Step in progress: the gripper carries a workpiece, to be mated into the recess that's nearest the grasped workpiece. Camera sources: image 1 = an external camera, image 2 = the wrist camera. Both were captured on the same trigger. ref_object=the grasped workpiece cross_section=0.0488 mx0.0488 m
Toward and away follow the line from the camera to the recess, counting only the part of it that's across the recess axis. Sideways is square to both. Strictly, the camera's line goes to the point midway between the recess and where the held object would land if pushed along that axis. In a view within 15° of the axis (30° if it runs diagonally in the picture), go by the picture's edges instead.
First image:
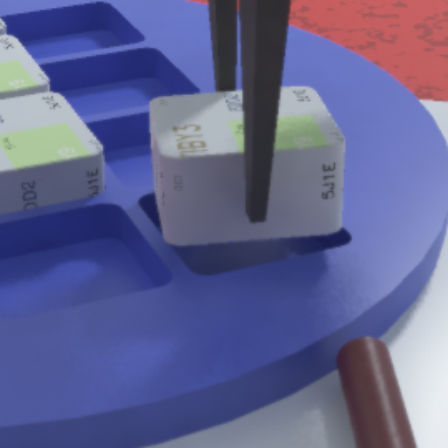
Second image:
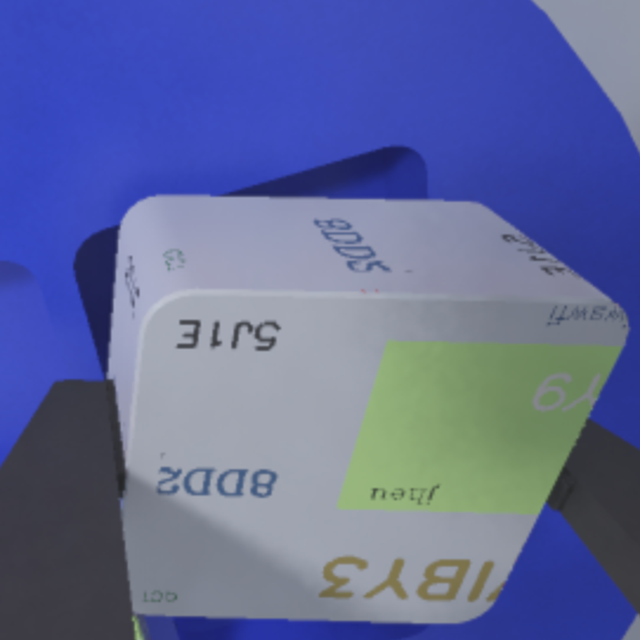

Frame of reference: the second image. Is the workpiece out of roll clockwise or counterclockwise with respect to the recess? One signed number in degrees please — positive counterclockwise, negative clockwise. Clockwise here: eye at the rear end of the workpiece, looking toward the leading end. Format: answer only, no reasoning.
-17
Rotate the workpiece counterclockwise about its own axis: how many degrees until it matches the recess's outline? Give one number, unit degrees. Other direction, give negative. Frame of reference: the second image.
17
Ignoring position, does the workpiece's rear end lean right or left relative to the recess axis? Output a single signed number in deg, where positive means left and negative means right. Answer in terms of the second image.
5
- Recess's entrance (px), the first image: [241, 218]
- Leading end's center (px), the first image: [242, 204]
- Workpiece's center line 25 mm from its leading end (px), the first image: [242, 120]
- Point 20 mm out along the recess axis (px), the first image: [244, 156]
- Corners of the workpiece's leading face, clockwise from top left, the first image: [152, 178], [310, 166], [345, 233], [165, 248]
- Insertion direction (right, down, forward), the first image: [0.02, 0.78, 0.62]
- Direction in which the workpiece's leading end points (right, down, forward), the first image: [0.05, 0.83, 0.55]
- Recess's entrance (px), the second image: [264, 339]
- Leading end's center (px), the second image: [278, 356]
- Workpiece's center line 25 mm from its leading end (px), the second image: [338, 479]
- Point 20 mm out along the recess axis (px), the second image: [320, 422]
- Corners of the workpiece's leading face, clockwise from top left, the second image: [121, 193], [506, 200], [403, 486], [99, 478]
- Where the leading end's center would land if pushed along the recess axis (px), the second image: [266, 339]
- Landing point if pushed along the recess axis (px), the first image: [242, 219]
